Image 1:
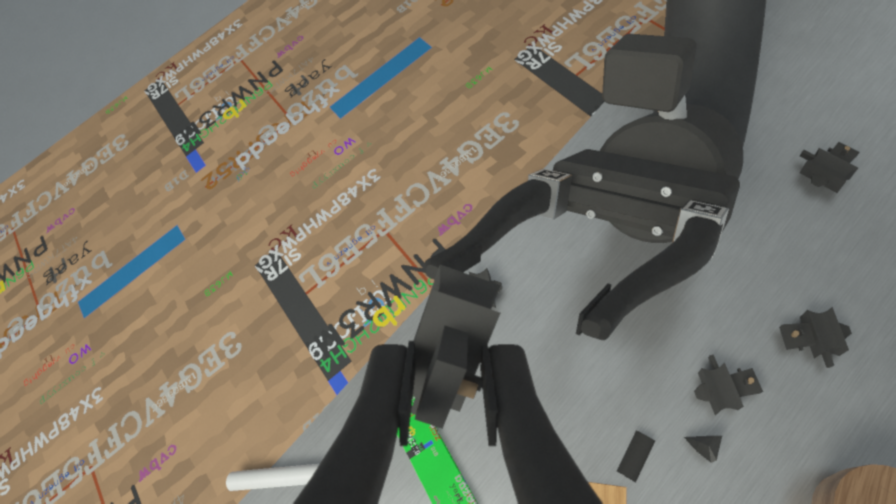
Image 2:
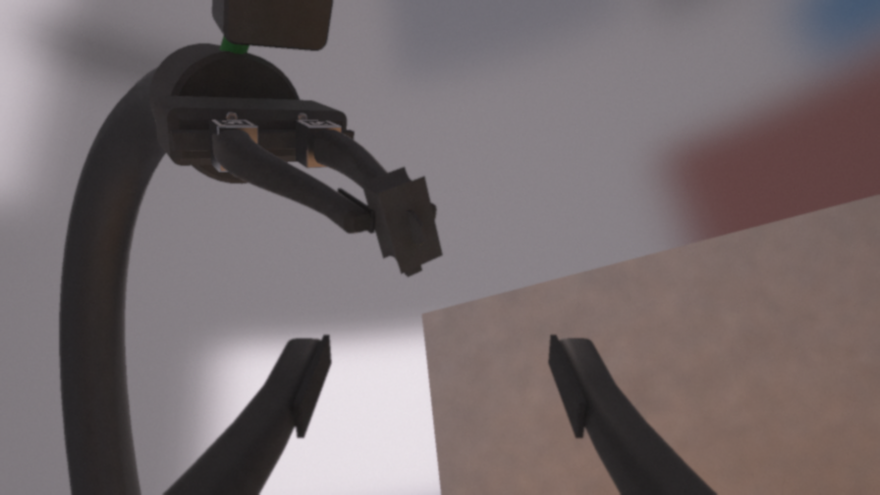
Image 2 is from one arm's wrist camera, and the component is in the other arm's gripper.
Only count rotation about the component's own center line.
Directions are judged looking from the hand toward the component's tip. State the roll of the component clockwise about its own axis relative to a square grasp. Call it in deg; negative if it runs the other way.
18
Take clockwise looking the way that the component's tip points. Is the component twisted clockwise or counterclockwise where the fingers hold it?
Clockwise
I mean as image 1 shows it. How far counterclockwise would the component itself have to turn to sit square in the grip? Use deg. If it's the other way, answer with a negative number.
18
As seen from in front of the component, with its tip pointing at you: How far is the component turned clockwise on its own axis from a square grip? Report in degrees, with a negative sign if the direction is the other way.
-18
